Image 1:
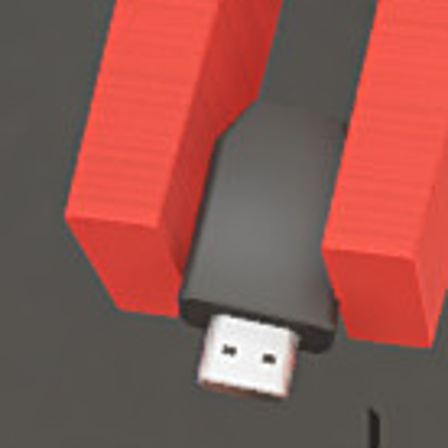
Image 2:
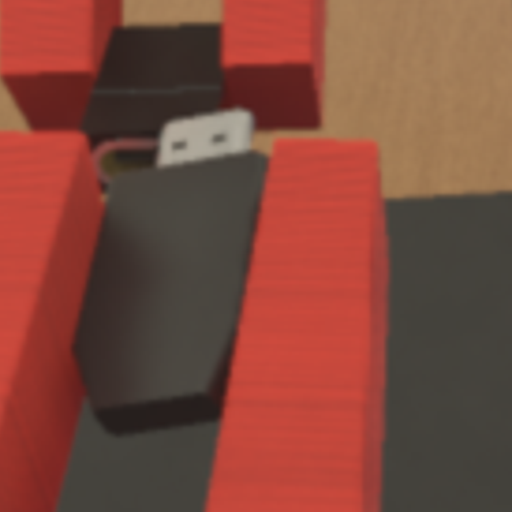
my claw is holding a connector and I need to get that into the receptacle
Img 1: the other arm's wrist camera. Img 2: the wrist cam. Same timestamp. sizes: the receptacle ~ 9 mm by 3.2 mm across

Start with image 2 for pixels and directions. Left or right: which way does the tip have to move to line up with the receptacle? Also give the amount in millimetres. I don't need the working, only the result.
4.3 mm left

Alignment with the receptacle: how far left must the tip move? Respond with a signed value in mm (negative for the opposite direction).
4.3

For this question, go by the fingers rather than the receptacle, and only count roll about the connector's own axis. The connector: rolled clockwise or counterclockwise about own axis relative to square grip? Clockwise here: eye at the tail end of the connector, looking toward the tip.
counterclockwise

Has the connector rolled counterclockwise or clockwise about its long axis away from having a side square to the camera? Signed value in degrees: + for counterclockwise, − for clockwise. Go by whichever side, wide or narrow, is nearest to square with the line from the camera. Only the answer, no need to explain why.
29

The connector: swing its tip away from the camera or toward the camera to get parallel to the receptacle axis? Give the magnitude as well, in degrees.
19° away

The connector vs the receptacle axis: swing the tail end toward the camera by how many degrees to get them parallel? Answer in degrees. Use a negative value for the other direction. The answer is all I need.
19

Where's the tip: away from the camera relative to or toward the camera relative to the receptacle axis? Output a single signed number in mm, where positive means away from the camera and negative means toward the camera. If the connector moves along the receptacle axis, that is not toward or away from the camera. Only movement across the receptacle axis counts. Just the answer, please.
-5.4

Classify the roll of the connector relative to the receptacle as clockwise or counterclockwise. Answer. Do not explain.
counterclockwise

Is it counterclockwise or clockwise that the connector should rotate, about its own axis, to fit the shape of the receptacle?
clockwise
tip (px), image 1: (242, 392)
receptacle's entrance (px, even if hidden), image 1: (311, 409)
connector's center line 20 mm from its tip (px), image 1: (280, 211)
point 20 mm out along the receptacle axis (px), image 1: (317, 203)
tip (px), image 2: (209, 124)
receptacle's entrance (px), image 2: (150, 162)
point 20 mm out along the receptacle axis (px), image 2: (122, 283)
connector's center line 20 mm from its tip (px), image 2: (178, 302)
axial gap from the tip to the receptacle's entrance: 0.9 mm
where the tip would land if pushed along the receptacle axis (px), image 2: (210, 119)
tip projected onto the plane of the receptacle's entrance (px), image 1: (241, 401)

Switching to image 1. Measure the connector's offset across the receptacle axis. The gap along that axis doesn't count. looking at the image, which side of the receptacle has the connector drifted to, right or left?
left

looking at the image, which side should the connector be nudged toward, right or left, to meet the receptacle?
right

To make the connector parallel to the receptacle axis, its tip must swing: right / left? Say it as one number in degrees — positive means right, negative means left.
9

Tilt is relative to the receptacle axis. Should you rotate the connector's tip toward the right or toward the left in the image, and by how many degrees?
Toward the right, 9°
